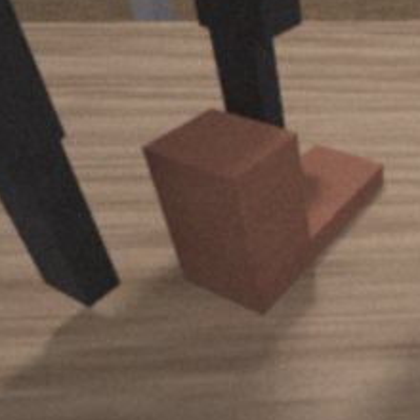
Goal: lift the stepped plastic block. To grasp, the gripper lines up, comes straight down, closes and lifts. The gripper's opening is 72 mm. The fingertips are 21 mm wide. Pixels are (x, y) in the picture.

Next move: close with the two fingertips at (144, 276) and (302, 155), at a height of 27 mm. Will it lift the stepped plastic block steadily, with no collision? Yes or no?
Yes
